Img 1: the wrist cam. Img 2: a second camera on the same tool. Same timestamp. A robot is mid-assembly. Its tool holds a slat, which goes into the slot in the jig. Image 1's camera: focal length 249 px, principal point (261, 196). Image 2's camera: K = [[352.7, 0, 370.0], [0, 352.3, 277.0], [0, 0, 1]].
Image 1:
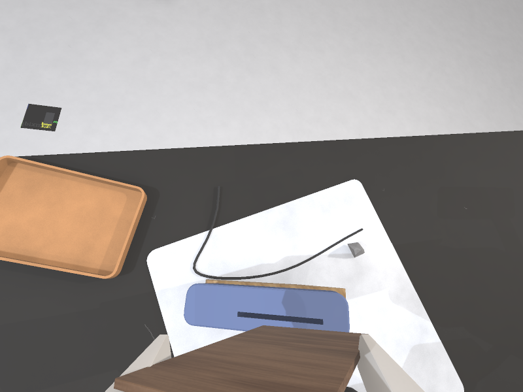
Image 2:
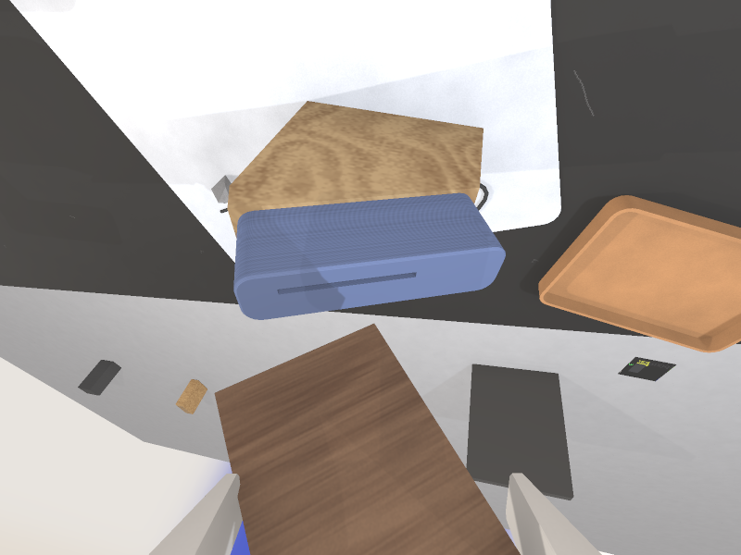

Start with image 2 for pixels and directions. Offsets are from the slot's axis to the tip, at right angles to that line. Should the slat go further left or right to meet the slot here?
right
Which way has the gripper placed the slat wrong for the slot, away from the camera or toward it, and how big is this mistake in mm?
Toward the camera, 2 mm.
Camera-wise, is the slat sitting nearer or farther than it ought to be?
nearer
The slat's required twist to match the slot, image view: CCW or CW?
CW
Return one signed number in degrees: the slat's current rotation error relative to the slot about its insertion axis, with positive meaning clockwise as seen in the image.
-3.4
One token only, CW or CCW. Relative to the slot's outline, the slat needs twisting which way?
CW
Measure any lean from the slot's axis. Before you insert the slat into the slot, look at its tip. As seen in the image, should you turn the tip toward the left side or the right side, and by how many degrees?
The right side, 15.3 degrees
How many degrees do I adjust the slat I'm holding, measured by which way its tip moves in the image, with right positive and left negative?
15.3°
